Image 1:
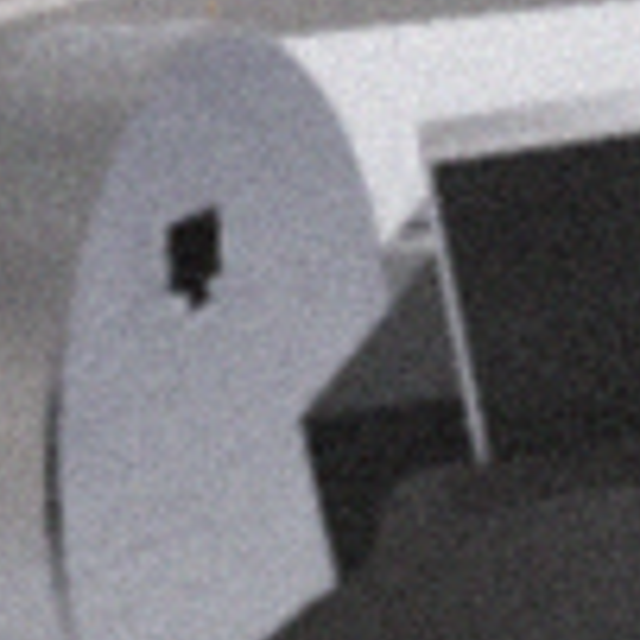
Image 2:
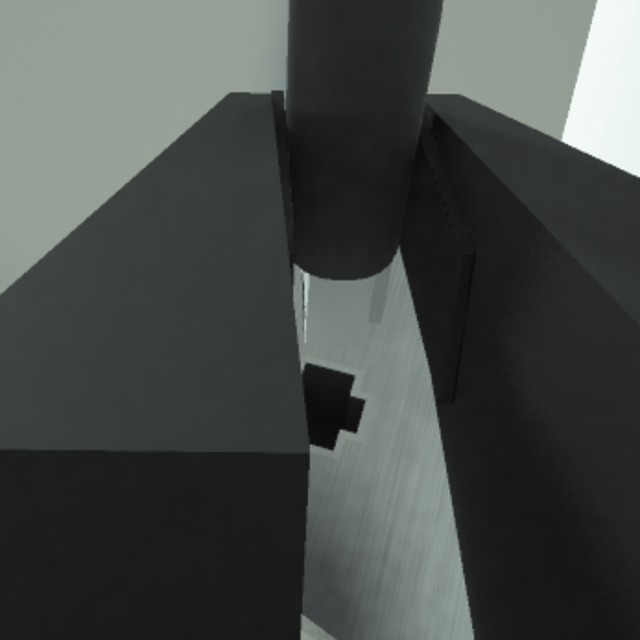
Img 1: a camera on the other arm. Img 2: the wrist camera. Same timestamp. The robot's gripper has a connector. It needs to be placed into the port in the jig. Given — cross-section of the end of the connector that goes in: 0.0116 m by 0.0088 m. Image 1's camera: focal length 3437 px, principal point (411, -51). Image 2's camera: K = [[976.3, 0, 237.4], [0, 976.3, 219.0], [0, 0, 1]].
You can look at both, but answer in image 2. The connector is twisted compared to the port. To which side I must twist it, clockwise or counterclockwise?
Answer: Clockwise
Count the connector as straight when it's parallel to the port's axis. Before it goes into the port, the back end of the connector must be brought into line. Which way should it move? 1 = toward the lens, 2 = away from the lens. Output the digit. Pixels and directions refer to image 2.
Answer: 2
